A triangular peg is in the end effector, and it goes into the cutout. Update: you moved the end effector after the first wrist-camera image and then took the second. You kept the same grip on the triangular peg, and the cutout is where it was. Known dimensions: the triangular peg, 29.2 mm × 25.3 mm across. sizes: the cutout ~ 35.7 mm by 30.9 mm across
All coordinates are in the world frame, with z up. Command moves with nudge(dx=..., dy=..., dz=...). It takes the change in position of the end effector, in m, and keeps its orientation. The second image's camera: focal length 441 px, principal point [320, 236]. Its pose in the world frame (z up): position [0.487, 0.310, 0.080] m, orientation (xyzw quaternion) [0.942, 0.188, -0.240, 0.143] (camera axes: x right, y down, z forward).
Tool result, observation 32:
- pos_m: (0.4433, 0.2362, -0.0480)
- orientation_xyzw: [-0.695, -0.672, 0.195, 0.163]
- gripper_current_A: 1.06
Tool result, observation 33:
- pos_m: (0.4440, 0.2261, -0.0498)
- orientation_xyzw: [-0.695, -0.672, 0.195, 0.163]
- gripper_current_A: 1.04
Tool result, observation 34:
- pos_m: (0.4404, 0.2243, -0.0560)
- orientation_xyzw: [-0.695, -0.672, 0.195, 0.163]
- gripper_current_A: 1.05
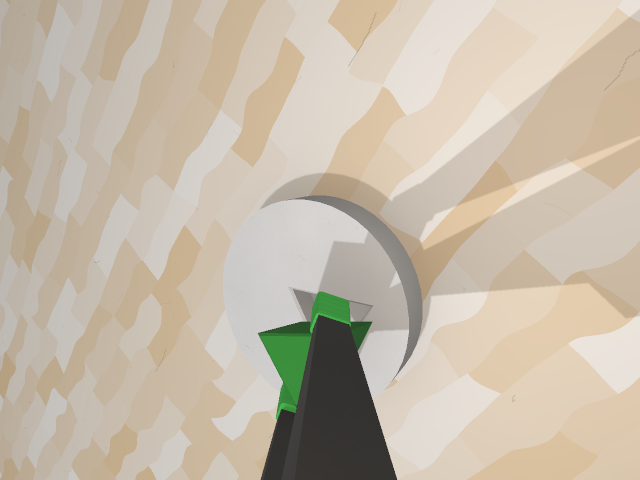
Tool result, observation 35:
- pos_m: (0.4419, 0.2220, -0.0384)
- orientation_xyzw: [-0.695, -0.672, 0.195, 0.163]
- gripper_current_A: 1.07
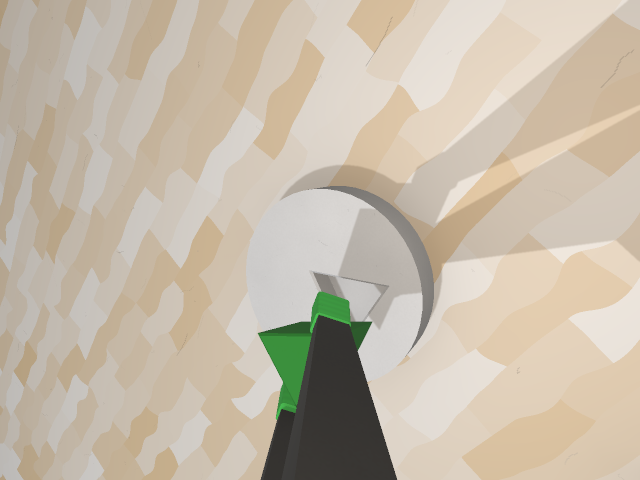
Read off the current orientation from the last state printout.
[-0.695, -0.672, 0.195, 0.163]
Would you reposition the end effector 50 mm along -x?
nudge(dx=-0.0500, dy=0.0000, dz=0.0000)
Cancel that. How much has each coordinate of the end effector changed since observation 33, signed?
(-0.0021, -0.0041, 0.0114)
